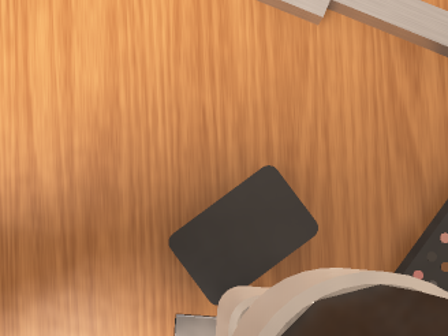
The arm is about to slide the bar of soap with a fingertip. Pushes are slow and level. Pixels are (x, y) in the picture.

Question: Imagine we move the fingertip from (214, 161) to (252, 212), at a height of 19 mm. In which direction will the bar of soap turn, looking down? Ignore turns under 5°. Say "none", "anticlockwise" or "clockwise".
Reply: clockwise
